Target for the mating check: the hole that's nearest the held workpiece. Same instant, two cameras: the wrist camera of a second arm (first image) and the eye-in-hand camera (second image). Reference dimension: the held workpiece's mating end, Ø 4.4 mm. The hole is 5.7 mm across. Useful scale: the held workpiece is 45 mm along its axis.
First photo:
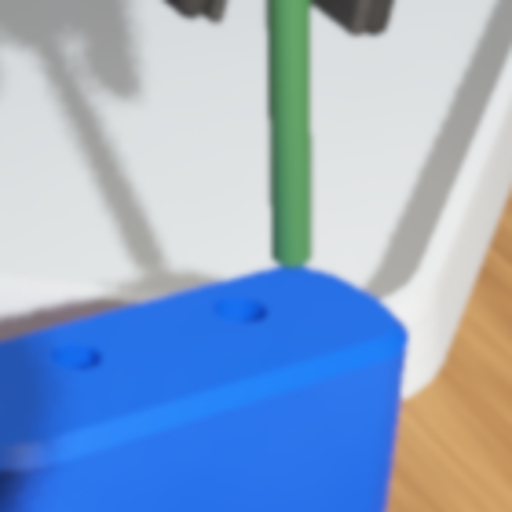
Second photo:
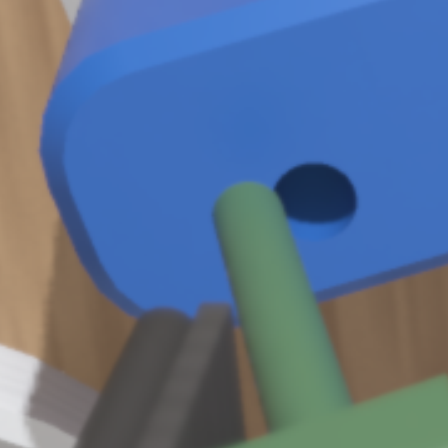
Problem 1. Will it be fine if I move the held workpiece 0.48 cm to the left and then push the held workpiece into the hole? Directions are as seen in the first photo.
No. Tilt the held workpiece's tail end 6° to the right and 4° further from the camera, pivoting on its tip. Then make that move, and slide it straight in.
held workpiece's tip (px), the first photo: [292, 261]
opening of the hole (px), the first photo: [240, 310]
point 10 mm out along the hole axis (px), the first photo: [249, 224]
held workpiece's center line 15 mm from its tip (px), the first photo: [289, 132]
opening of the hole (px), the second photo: [314, 202]
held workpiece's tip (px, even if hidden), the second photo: [246, 210]
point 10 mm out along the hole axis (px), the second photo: [317, 264]
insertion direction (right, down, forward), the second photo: [-0.16, -0.44, 0.88]
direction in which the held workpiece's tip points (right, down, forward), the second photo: [-0.29, -0.42, 0.86]
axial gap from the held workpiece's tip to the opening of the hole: 0.63 cm
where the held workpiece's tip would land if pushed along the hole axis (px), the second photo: [247, 173]
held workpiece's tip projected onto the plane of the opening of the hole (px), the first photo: [286, 315]
